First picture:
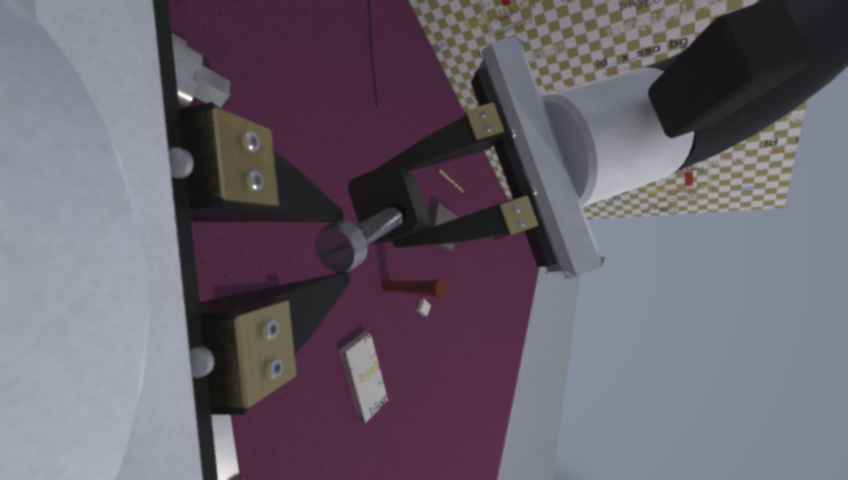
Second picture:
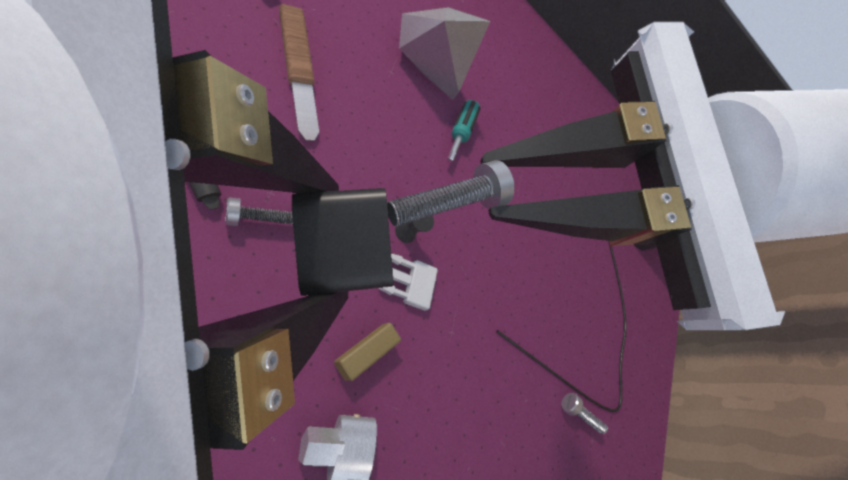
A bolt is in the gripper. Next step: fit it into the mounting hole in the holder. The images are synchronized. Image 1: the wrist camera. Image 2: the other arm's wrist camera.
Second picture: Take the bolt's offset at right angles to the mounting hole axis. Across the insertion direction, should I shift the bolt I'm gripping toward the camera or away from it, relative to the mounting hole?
I should shift it toward the camera.
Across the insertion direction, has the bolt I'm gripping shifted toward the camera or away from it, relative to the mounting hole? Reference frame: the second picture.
It has shifted away from the camera.
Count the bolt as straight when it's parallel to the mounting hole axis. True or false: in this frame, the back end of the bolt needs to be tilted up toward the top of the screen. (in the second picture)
False
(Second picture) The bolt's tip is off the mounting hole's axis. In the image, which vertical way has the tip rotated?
Down
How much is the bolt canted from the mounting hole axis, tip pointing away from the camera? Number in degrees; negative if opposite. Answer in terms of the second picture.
-15
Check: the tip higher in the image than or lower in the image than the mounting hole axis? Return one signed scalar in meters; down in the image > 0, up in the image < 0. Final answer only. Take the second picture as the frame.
-0.001
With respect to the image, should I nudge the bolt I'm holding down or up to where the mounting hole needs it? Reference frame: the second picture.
down
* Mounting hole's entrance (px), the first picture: [395, 214]
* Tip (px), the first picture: [393, 217]
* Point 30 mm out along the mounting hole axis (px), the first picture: [374, 211]
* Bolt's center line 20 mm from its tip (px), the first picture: [373, 228]
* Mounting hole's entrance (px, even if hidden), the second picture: [386, 217]
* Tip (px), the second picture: [391, 214]
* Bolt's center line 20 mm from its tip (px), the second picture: [438, 200]
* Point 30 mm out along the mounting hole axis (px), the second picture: [466, 211]
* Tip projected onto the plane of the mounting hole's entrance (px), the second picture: [386, 214]
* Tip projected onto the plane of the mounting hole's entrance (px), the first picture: [394, 217]
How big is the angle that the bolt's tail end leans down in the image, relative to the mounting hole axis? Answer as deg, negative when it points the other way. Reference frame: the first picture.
17
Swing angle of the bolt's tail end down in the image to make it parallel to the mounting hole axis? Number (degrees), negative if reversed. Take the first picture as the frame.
-17
